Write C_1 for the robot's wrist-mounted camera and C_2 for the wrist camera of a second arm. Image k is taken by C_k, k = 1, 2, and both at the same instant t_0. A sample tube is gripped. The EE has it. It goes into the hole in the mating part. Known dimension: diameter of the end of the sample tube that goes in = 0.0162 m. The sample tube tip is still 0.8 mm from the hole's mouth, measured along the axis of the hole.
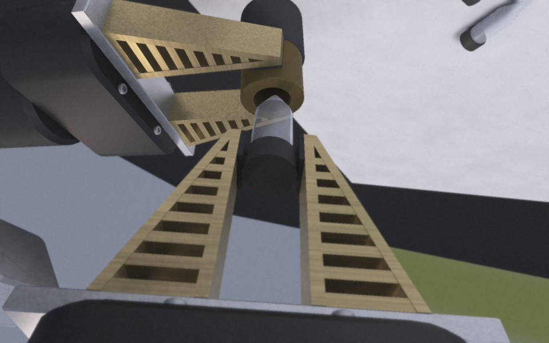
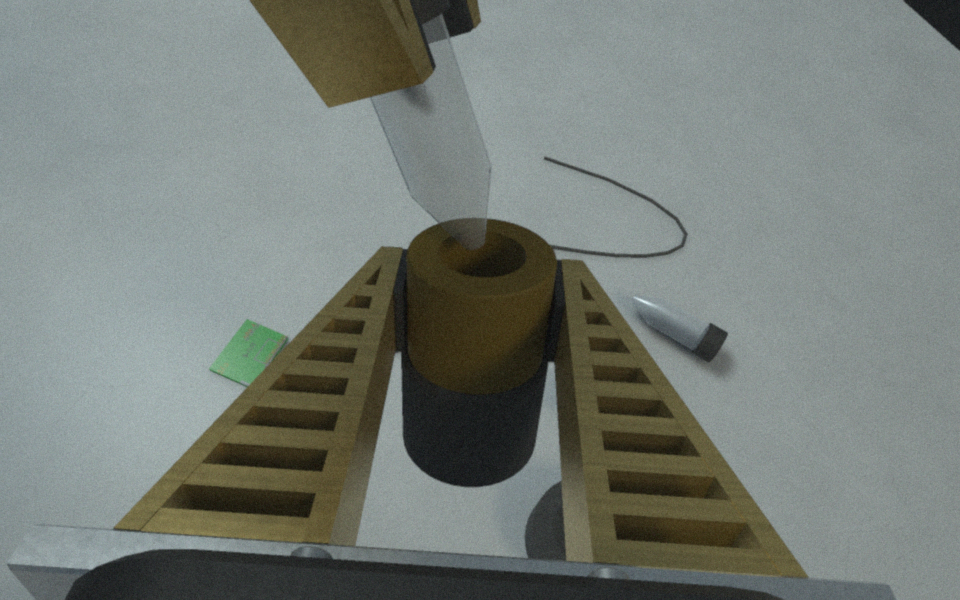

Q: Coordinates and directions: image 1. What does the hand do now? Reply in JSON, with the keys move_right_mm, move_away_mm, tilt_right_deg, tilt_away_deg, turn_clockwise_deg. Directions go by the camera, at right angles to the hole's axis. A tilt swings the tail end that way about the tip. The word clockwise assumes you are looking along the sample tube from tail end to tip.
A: {"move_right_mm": -1.3, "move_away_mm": 1.9, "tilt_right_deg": 3, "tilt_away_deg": 21, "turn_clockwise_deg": 0}
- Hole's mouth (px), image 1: [272, 100]
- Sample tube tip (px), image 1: [275, 98]
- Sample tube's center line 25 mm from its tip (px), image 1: [272, 130]
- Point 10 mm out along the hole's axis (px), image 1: [272, 117]
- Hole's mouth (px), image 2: [482, 252]
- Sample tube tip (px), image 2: [474, 244]
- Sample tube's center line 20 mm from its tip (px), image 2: [440, 152]
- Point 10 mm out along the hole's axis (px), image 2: [485, 207]
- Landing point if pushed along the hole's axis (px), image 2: [474, 248]
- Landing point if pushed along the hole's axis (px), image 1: [275, 97]
